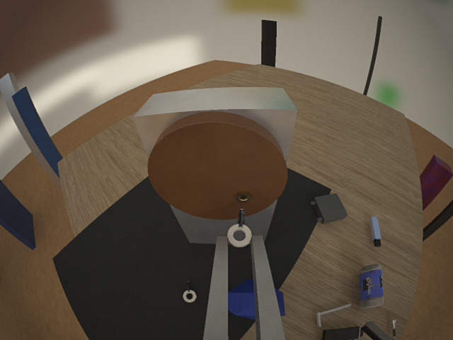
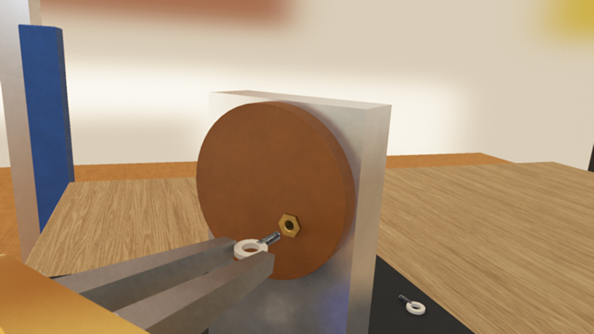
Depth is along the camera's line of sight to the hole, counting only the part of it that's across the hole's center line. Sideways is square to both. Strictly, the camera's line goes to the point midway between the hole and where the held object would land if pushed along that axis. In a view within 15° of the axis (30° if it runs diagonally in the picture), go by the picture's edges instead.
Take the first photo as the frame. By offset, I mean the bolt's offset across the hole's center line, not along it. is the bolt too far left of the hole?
yes
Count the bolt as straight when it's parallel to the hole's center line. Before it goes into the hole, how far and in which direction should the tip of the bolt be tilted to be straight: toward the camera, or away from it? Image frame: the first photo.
4° away from the camera
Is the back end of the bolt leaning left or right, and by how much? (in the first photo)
Left, 6°
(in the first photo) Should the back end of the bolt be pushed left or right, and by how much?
Right, 6°
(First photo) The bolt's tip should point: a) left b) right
a
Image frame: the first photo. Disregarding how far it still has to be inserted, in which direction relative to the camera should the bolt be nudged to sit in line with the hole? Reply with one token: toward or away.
toward
